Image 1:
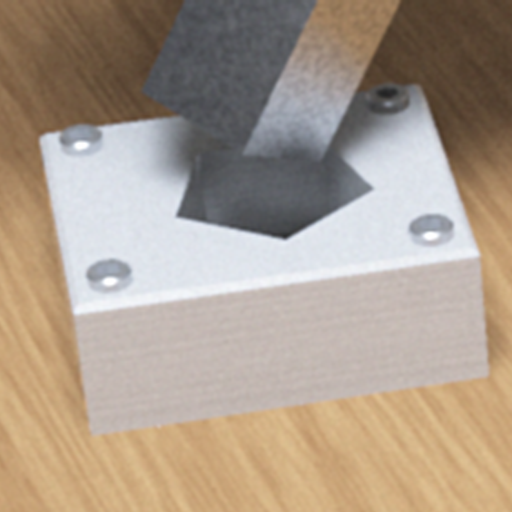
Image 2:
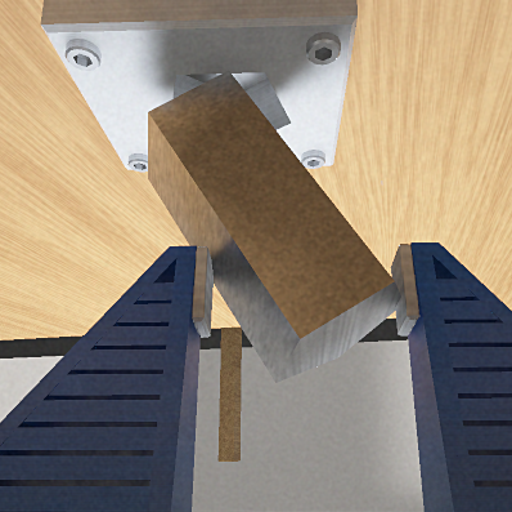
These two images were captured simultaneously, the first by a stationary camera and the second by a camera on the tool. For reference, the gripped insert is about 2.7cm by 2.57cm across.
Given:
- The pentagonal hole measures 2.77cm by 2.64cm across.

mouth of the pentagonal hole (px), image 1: [271, 187]
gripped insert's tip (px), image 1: [226, 115]
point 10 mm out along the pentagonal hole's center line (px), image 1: [264, 124]
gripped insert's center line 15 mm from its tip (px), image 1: [272, 20]
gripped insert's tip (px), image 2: [201, 134]
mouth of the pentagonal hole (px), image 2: [227, 111]
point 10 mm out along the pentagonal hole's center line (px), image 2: [226, 153]
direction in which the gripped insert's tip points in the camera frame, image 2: [-0.52, -0.78, 0.34]
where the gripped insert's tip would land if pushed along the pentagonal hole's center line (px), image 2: [202, 95]
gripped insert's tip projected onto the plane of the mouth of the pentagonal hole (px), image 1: [233, 171]
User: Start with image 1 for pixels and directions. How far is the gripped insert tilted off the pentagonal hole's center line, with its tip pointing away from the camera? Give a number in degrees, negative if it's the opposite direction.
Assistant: -10.7
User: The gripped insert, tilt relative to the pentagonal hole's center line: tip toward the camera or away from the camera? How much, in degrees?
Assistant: toward, 10.7°
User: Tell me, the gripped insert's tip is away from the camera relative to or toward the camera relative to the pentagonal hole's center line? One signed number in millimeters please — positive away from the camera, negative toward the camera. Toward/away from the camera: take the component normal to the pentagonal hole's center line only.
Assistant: 5
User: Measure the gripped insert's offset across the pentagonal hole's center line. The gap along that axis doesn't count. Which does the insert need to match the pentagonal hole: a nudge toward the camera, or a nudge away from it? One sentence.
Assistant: It needs a nudge toward the camera.
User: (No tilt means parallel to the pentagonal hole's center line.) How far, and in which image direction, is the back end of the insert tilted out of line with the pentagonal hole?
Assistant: 30.7° to the right
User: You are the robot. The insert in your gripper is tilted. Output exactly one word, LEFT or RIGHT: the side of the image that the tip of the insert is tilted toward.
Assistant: LEFT
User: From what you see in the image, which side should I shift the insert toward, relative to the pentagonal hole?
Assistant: The right
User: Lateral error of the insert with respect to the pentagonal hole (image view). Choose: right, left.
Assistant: Left
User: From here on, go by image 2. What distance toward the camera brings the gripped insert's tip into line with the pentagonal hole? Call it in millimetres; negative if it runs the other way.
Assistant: -5
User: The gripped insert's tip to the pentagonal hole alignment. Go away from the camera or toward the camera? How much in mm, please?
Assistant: away, 5 mm
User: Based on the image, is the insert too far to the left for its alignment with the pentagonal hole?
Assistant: Yes
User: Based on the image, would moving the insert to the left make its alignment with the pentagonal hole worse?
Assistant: Yes
